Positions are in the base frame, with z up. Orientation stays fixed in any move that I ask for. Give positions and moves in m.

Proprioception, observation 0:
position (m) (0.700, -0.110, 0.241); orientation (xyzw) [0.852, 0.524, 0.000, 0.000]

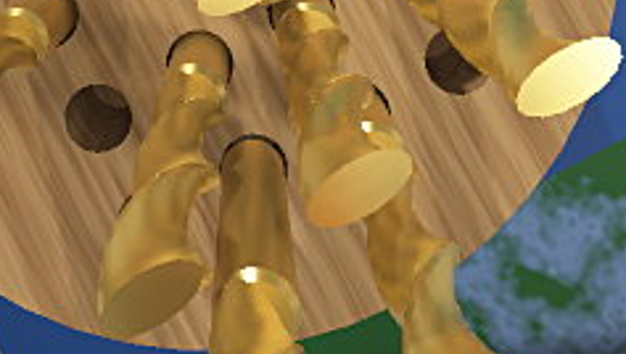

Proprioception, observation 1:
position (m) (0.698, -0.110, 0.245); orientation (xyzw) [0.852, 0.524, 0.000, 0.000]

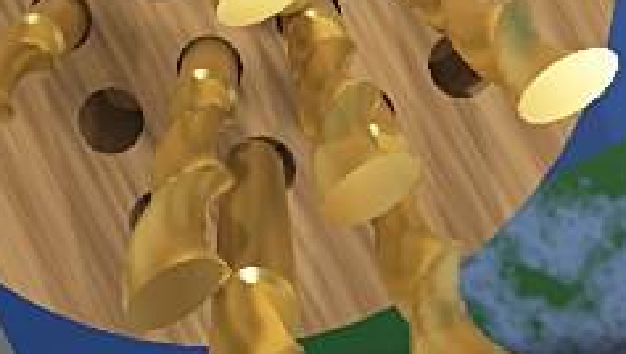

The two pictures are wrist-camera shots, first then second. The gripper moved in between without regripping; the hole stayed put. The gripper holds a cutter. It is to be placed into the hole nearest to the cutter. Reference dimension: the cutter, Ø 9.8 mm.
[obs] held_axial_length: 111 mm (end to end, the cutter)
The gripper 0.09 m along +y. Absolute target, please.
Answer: (0.698, -0.020, 0.245)
